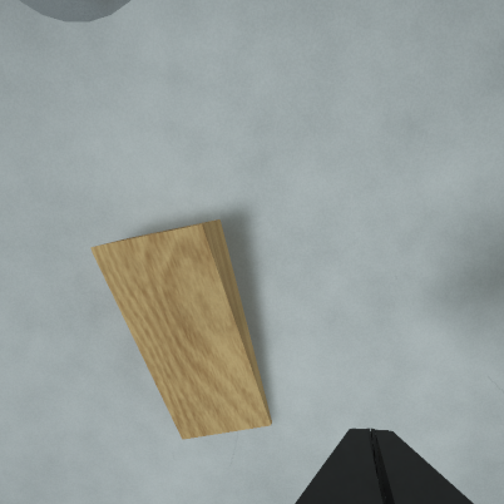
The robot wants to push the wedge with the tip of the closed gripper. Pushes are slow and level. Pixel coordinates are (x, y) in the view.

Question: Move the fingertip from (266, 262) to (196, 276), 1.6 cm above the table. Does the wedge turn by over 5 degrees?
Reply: Yes
